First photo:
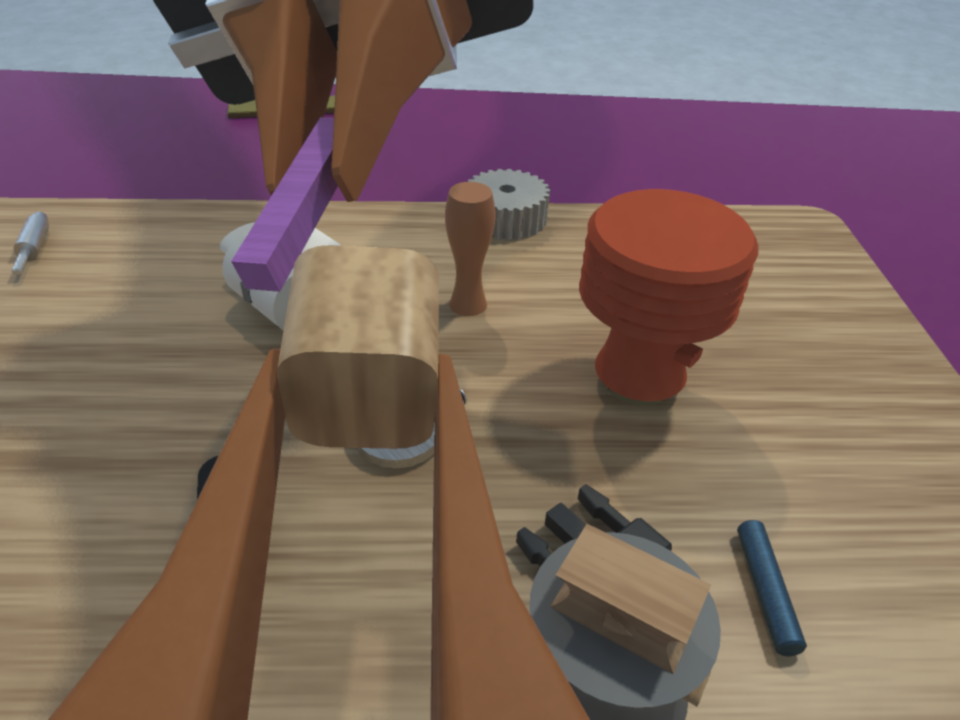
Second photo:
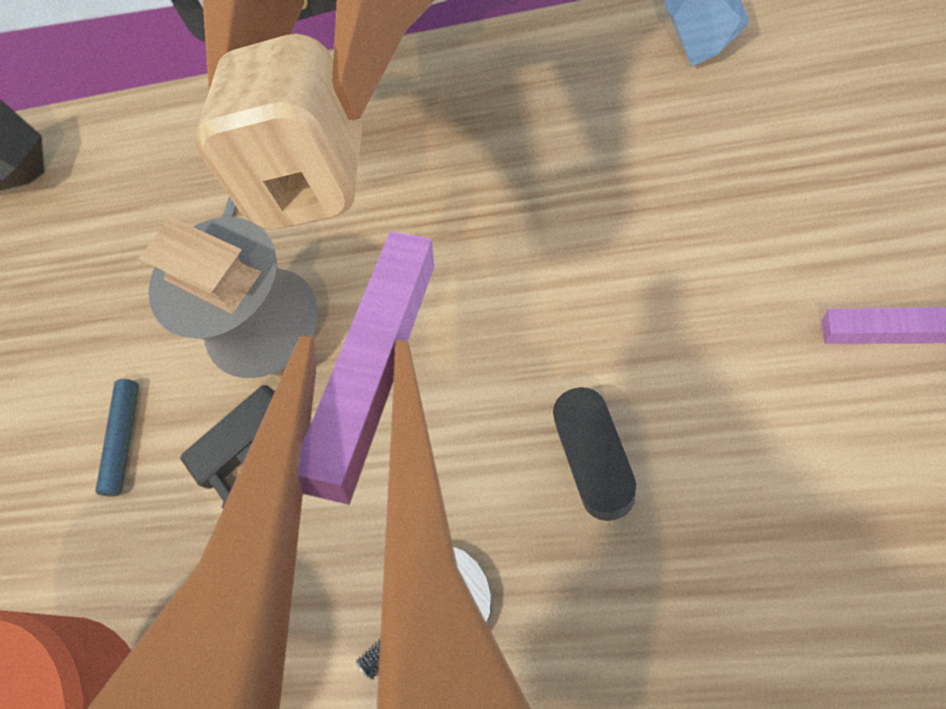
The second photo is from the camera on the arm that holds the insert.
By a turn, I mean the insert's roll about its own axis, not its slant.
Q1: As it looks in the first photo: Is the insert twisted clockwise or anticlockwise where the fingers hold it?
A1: Clockwise
